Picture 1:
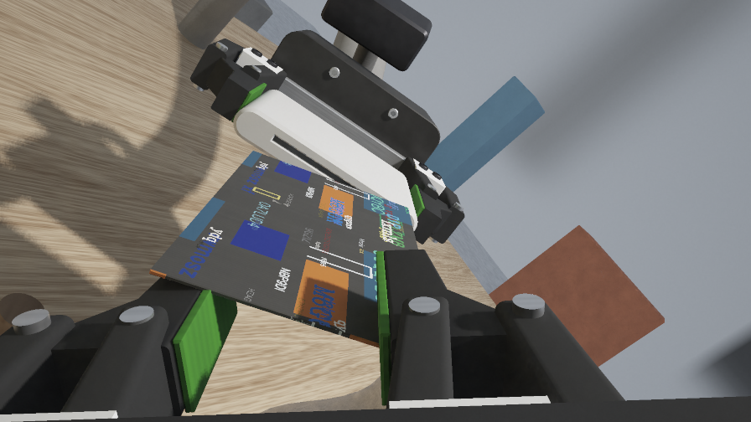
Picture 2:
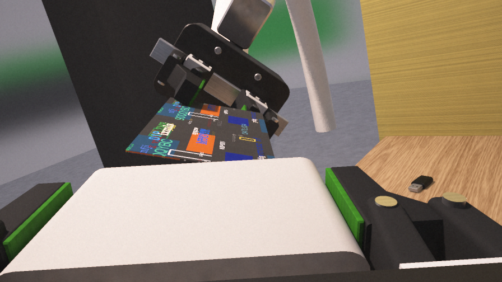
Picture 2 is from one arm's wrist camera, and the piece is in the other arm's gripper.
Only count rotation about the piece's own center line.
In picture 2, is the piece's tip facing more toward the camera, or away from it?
toward
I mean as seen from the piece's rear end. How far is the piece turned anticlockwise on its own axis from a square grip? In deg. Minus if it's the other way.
-23.0
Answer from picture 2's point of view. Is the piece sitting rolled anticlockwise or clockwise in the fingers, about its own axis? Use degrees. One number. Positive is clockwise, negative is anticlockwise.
-23.0
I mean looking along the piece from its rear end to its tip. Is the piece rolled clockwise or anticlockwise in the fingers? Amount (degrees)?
23.0° clockwise
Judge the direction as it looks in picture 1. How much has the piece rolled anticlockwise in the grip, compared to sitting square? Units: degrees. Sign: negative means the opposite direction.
-23.0
